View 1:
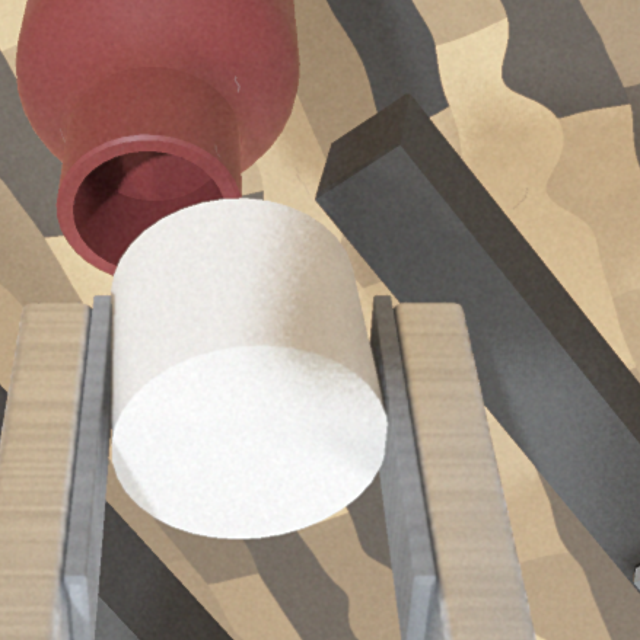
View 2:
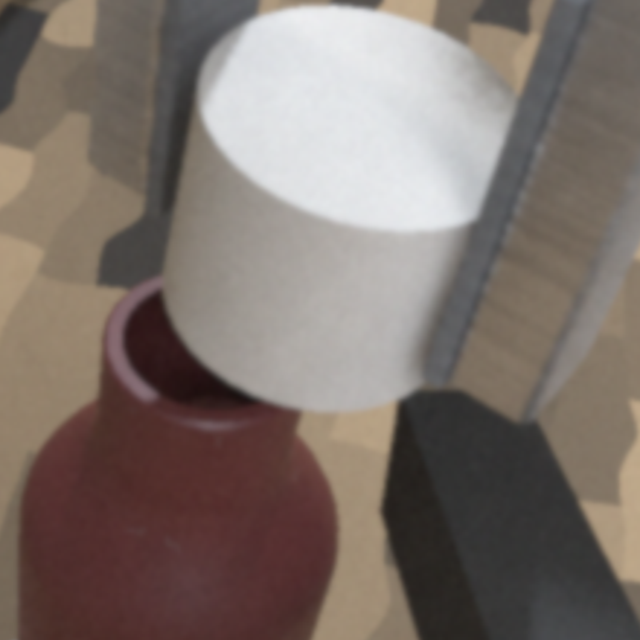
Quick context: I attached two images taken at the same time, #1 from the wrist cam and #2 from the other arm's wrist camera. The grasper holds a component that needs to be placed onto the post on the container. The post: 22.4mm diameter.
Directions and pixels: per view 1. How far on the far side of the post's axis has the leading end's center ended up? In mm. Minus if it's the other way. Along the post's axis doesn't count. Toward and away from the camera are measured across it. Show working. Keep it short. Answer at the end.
View 1: leading end at (233, 293), post at (149, 213)
View 2: leading end at (306, 295), post at (208, 342)
Let g be the gap along the axis, d the offset away from view 1's camera, and s the offset to the right in view 1
s ≈ 9.9 mm
In view 1 it looks 8.4 mm out along the axis: 0.61 g + 0.79 d - 0.04 s = 8.4
In view 2 it looks 5.9 mm out along the axis: 0.68 g - 0.62 d - 0.39 s = 5.9
Solving: g = 14.4 mm, d = 0.0 mm
So: 0.0

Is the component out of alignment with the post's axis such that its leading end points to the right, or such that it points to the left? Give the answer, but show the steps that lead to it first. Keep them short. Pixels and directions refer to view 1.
Leading end at (233, 293)
20 mm back along its center line: (248, 425)
If it were straight, that would be at (235, 424)
The difference has a component of 12.6 px to the right
At about 9.97 px/mm, that's 12.6 / 9.97 = 1.3 mm
Its back end leans asin(1.3 / 20) = 4° that way, so its leading end points to the left
So: left
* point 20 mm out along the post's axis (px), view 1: (142, 325)
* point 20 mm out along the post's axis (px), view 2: (232, 199)
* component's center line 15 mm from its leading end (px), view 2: (344, 179)
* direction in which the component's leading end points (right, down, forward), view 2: [-0.10, 0.66, 0.74]
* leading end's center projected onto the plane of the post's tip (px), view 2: (283, 394)
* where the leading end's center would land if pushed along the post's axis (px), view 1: (231, 215)

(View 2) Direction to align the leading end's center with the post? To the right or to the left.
left
